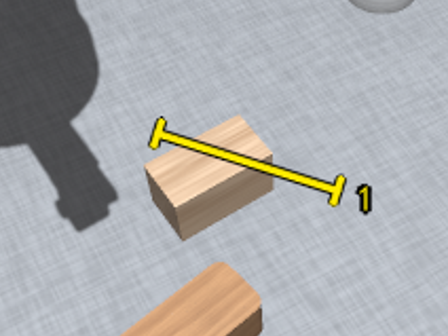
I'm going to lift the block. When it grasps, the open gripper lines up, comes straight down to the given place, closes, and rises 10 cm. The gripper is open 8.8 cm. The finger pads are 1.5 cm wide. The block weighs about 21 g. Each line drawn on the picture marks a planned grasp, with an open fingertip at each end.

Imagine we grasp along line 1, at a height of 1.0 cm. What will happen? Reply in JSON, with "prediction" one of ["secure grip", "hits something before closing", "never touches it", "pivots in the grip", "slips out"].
{"prediction": "secure grip"}
